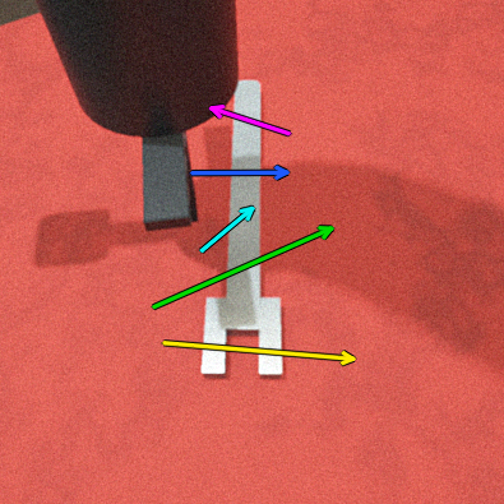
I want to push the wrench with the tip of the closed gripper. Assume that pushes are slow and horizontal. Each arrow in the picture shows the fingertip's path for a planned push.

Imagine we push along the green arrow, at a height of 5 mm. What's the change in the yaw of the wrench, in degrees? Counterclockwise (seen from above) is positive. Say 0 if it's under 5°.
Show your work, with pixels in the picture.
The push goes from (154, 306) to (331, 228).
In the picture, it goes mostly right.
The center of mass is at (245, 217).
The push's line passes below the center of mass.
Pushing right, below the center of mass, turns it counterclockwise.
Answer: 34
